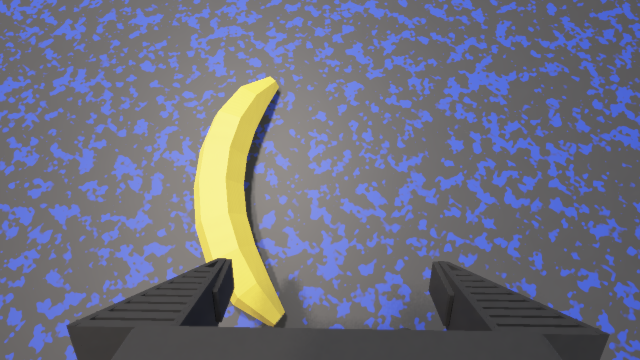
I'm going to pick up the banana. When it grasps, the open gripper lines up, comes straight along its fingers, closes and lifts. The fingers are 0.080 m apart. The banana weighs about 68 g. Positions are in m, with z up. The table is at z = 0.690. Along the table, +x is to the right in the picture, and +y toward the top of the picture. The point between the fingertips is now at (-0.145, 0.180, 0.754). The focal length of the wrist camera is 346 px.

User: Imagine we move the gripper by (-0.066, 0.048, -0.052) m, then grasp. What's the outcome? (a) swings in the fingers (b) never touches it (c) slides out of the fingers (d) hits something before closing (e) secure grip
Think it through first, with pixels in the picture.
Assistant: Open fingertips: (151, 196) and (285, 197)
Their height above the table: 0.012 m
Way in: clear.
The fingers overlap it by 0.024 m from their tips.
Width at the pads: 0.031 m
Once gripped, the pads press on it about 10° from head-on.
Weight: about 68 g
Center of mass: (232, 186)
The pads can hold that.
Answer: e

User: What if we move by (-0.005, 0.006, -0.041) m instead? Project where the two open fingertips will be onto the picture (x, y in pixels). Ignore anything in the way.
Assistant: (244, 267) and (396, 269)

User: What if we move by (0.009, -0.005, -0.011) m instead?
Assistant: (260, 287) and (446, 290)

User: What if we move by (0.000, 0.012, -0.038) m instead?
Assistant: (253, 255) and (406, 257)
